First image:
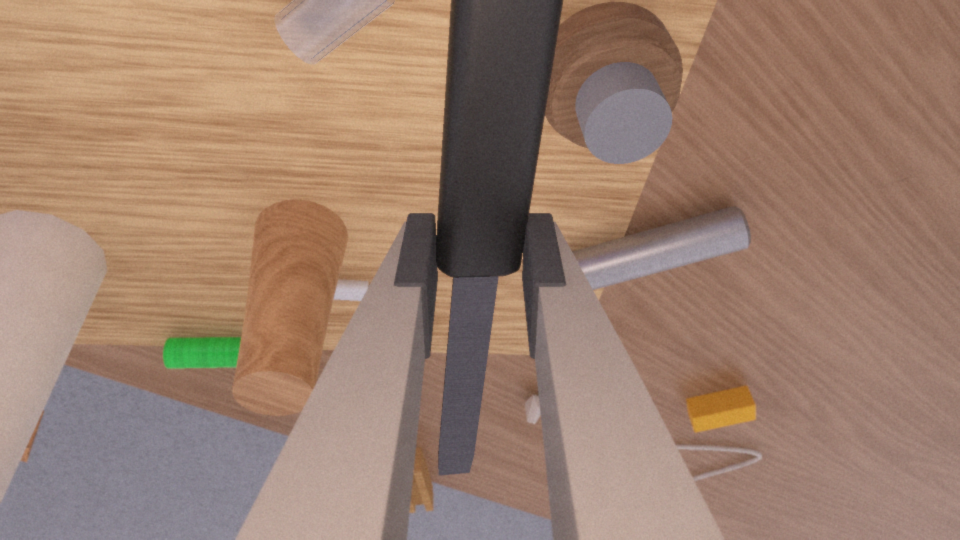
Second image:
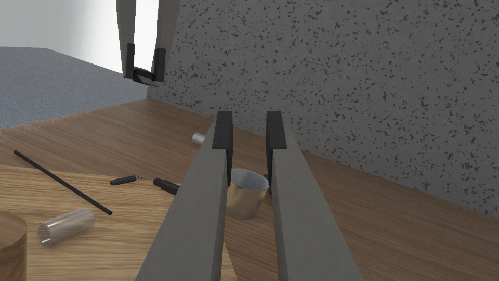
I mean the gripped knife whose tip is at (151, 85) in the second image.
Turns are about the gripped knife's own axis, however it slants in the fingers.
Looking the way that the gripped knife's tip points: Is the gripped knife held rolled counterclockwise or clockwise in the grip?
Counterclockwise
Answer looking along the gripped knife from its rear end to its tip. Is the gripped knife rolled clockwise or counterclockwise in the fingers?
Counterclockwise
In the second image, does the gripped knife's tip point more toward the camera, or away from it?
Toward
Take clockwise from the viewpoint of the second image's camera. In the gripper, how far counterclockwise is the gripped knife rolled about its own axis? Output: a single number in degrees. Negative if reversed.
-10
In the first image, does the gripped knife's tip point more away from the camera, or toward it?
Away
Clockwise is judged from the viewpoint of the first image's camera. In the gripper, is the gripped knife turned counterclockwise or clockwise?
Counterclockwise
